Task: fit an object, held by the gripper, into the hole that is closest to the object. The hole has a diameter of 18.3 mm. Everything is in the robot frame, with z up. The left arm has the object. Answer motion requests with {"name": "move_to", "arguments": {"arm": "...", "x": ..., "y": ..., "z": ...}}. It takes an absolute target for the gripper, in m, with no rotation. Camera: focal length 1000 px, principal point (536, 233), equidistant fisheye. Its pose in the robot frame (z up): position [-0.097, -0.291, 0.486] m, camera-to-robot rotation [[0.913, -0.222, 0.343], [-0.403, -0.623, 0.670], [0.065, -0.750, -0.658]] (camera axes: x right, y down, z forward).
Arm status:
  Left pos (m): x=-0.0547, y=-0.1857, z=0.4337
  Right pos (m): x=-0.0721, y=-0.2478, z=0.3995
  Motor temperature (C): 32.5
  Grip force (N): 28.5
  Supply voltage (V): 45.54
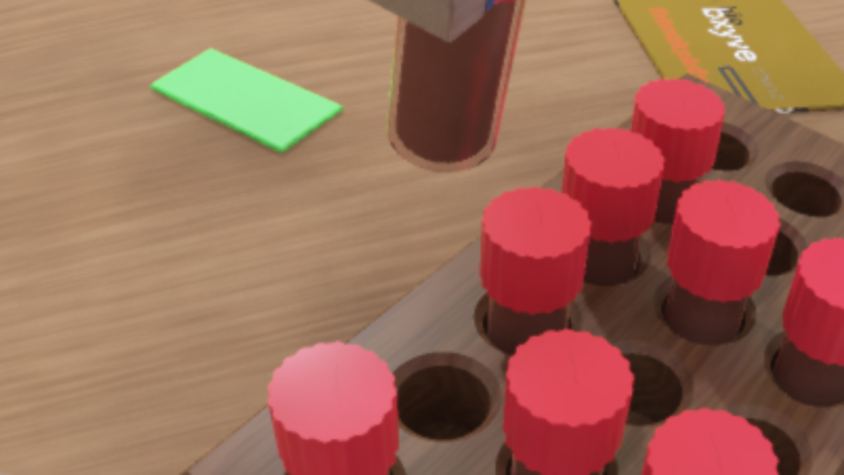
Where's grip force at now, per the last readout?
28.5 N
